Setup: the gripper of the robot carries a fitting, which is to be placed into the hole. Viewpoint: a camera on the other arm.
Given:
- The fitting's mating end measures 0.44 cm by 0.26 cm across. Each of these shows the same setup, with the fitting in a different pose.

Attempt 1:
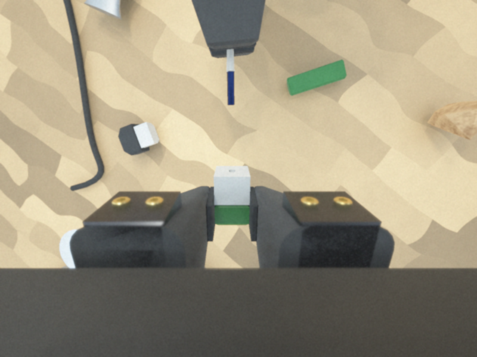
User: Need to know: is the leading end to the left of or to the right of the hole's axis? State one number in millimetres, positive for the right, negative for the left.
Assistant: -0.4
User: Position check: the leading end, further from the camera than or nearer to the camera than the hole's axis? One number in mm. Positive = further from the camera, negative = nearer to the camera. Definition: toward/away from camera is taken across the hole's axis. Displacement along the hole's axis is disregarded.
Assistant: -4.6

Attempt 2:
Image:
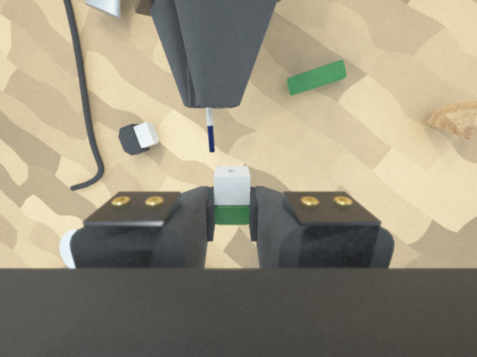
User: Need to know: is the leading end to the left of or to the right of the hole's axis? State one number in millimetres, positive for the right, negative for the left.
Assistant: -9.0
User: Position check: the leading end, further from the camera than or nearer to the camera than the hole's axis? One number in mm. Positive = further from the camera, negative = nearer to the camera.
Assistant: +3.7

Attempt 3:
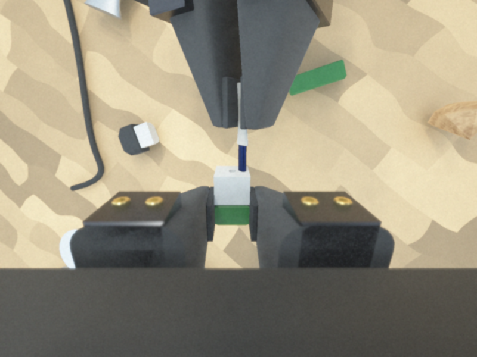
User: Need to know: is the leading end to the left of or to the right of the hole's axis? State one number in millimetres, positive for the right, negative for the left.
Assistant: +4.7
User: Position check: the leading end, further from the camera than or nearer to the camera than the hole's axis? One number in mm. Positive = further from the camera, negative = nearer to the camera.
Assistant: -0.2

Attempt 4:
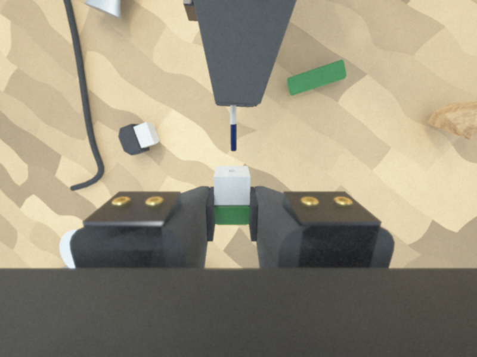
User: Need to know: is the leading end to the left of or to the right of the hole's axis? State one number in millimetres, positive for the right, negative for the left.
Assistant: +0.8
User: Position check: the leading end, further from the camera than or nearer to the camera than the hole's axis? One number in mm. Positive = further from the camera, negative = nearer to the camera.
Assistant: +2.8

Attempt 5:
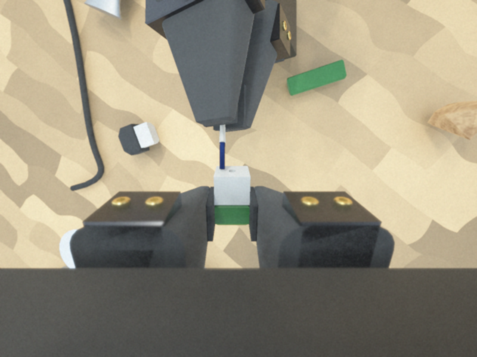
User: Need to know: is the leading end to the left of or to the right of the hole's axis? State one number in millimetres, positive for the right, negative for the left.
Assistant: -4.5
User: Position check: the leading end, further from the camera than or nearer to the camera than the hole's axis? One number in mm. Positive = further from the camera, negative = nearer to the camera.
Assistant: 0.0

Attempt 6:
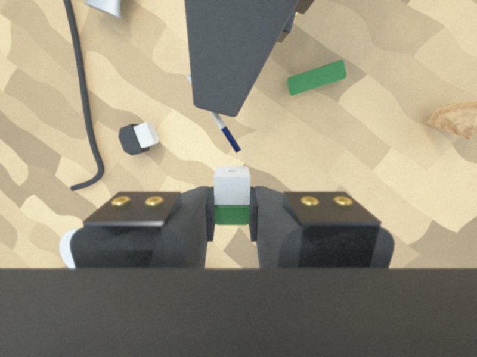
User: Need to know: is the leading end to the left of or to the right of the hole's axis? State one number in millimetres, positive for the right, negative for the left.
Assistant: +3.0
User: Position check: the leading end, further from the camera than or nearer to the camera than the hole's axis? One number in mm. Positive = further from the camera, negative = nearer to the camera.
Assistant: -0.9

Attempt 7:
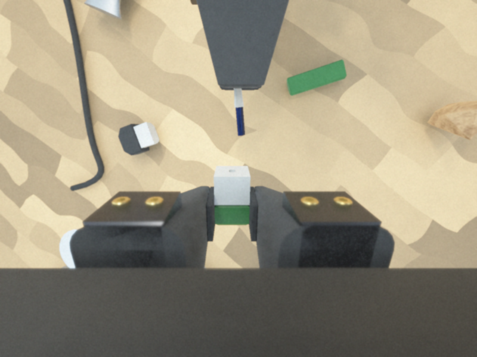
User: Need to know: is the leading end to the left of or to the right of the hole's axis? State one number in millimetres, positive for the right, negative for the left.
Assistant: +4.2
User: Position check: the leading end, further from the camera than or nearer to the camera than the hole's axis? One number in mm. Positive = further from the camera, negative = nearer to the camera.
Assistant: +2.5

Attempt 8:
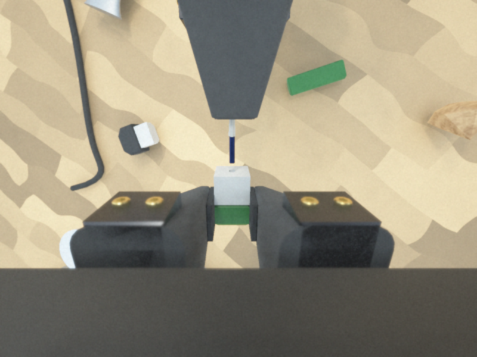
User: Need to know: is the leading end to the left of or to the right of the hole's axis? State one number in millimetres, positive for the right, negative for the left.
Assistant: 0.0
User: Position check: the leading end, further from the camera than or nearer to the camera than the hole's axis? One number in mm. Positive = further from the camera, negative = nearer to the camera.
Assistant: 0.0
